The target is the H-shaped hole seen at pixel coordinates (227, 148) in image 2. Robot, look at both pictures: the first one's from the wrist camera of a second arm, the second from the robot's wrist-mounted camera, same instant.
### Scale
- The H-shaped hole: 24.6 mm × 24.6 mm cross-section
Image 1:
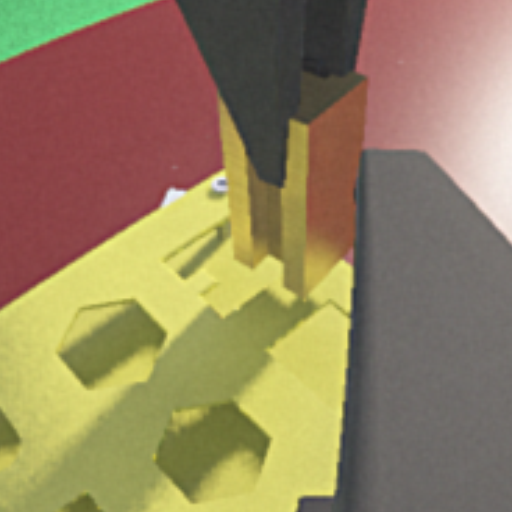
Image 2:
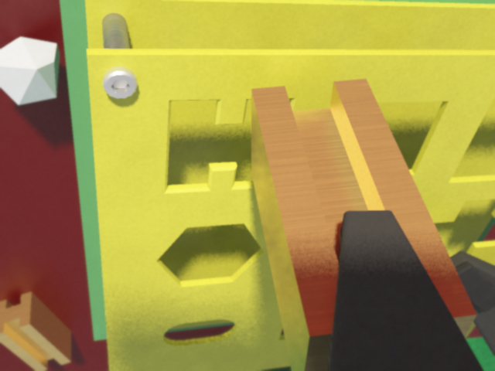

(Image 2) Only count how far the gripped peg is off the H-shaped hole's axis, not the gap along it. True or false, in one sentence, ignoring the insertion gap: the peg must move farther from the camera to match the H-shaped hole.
True, it must move farther from the camera.
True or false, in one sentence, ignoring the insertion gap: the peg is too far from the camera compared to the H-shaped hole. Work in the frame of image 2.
False, it is not too far from the camera.
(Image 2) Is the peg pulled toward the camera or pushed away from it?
pulled
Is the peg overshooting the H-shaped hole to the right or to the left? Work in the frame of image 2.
right
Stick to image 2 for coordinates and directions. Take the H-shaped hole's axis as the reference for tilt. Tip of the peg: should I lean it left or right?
Left.
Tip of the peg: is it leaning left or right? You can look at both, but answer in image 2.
Right.
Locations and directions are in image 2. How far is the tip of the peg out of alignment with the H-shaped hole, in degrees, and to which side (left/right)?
4 degrees, right
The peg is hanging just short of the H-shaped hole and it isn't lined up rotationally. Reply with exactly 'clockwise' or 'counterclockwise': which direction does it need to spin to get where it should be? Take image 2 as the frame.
clockwise
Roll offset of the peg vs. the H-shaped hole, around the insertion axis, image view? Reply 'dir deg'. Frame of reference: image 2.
ccw 8
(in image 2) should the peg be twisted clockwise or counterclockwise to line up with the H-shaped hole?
clockwise
